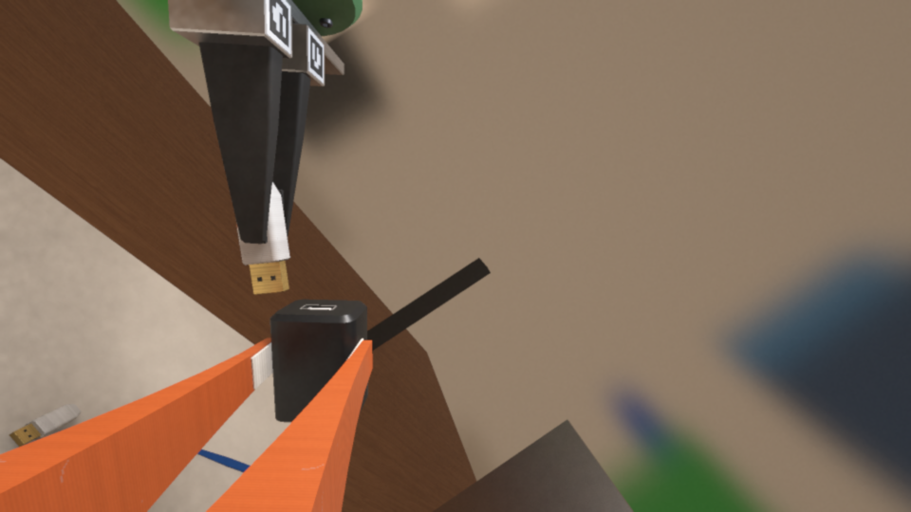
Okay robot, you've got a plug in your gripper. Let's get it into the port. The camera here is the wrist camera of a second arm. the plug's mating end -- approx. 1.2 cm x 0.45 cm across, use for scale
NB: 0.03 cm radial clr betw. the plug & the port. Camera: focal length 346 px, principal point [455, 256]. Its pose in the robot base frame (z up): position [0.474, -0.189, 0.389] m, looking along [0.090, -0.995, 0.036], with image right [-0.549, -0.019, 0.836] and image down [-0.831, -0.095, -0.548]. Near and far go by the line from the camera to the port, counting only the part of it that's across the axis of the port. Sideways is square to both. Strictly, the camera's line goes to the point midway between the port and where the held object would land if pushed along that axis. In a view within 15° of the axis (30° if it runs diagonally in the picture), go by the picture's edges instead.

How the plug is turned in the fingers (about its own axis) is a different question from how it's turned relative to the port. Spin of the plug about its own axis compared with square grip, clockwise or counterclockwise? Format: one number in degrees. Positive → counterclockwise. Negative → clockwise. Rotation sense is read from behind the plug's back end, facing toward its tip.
0

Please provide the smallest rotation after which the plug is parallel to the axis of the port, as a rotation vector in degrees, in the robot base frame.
[0, -7, 3]

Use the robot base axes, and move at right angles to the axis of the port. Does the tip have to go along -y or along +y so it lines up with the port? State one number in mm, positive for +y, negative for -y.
-6.3

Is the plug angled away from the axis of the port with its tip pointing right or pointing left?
Right

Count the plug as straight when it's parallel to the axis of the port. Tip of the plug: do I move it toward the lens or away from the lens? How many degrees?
Away from the lens, 5°

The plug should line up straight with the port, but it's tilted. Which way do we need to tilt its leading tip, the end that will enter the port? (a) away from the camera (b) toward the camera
a

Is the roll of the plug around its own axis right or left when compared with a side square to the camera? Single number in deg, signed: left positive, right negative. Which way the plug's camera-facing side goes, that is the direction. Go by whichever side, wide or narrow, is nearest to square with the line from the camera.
29

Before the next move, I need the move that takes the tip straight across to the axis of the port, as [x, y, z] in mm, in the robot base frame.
[-7.8, -6.3, 13.8]

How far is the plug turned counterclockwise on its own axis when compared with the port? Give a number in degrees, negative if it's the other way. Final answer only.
0

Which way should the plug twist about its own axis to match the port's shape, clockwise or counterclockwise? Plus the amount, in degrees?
0°

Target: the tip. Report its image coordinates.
[271, 291]

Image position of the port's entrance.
[318, 307]

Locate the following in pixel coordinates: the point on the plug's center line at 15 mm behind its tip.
[266, 254]

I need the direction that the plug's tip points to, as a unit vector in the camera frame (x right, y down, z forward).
[0.10, 0.99, 0.10]

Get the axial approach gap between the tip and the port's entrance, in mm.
7.7 mm

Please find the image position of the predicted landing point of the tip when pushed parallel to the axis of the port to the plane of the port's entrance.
[272, 310]

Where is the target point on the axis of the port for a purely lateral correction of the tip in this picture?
[318, 289]

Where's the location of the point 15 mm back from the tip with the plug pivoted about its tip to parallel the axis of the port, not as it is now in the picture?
[269, 254]
